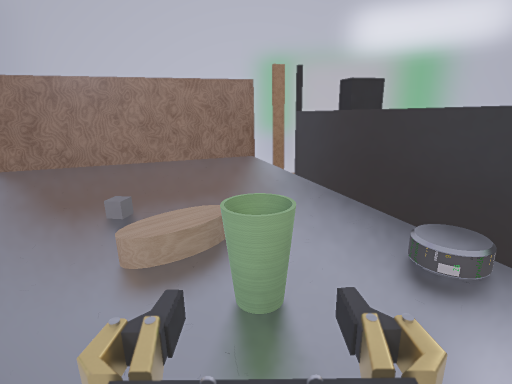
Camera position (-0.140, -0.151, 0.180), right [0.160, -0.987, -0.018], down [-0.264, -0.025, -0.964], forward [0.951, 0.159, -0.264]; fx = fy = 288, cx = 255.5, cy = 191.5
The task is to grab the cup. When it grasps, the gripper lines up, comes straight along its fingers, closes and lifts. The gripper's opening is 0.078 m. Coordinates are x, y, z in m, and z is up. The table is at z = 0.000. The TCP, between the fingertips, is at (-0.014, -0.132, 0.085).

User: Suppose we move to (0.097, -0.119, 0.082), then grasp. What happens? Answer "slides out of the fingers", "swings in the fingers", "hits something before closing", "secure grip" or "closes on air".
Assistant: secure grip

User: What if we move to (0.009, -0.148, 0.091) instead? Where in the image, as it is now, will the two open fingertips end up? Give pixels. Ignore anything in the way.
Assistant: (227, 272) and (362, 270)

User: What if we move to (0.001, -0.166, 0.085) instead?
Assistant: (256, 291) and (398, 289)
